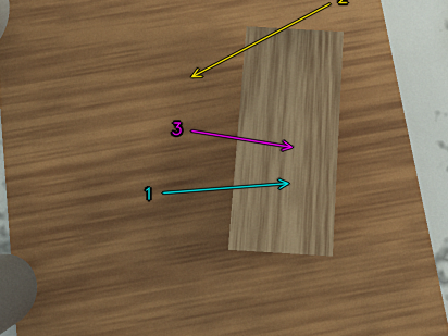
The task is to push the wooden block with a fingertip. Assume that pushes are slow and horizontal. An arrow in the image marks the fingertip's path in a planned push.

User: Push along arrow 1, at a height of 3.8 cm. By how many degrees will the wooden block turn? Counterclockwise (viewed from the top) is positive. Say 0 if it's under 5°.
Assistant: 29
